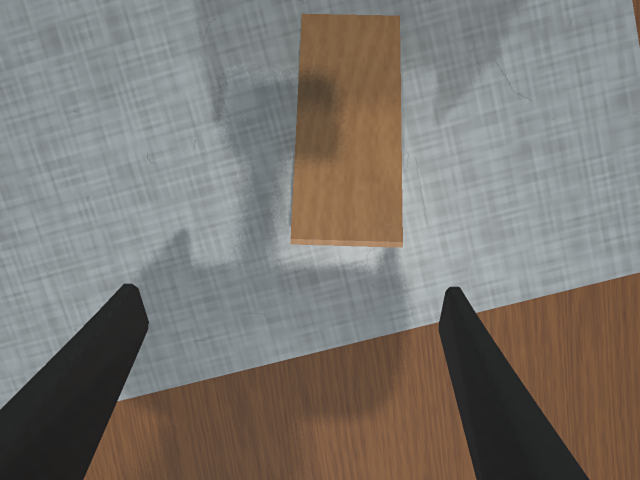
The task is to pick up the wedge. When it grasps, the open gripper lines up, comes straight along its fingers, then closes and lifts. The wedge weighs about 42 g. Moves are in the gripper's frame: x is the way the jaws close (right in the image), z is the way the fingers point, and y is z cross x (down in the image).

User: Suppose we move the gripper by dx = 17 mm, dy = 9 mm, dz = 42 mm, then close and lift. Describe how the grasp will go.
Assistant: It's held firmly, and lifts cleanly.

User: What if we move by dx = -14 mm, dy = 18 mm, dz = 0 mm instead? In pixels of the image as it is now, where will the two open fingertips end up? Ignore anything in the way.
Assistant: (113, 349) and (386, 352)

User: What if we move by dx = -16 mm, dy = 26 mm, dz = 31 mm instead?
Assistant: (150, 302) and (370, 304)

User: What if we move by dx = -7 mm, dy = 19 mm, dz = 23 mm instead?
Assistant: (161, 301) and (398, 303)
